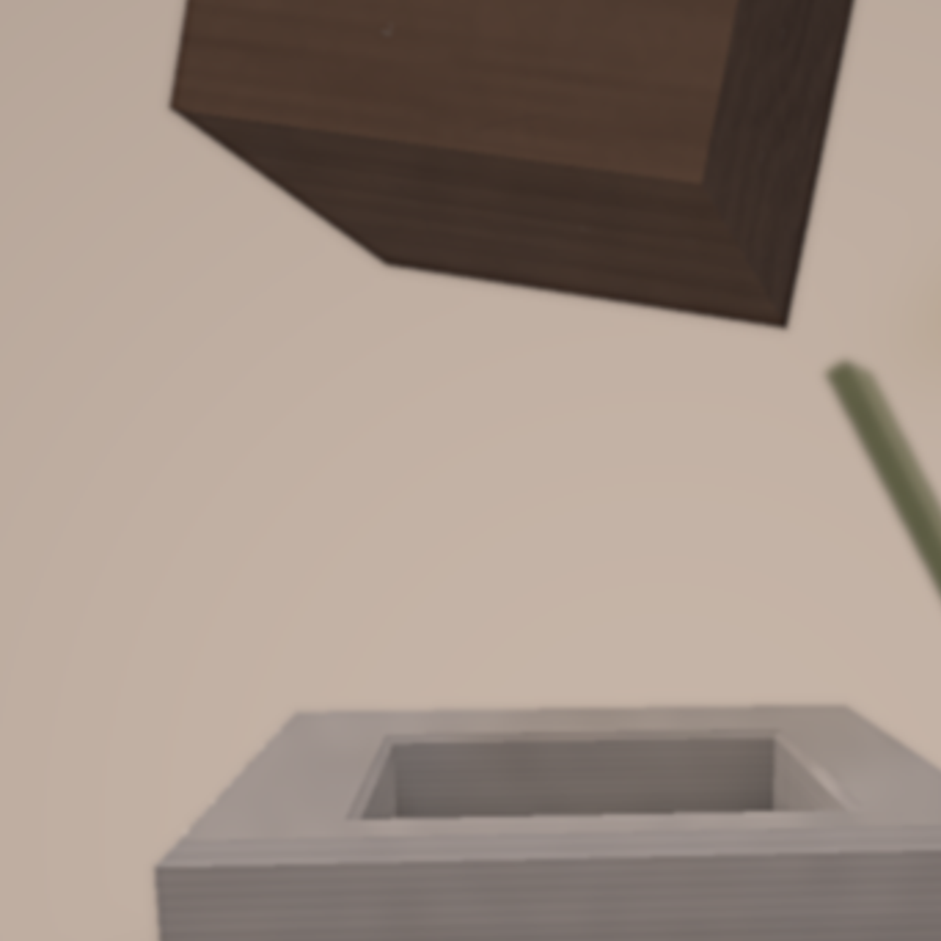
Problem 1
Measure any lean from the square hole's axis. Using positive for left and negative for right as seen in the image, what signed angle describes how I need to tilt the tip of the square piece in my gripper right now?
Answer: -12°
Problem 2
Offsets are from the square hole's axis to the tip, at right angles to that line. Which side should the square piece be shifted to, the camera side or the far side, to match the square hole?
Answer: The far side, 7.6 mm.
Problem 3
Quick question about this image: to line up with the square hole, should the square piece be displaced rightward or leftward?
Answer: It should be displaced rightward.
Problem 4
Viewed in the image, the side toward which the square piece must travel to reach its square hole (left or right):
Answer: Right
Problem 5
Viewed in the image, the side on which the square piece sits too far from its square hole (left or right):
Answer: Left
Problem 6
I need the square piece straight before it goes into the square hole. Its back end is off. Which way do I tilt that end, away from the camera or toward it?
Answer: Toward the camera.
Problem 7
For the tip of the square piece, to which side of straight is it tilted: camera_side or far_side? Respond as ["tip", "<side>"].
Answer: ["tip", "camera_side"]
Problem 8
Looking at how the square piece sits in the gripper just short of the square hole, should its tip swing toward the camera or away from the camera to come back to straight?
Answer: Its tip should swing 6° away from the camera.
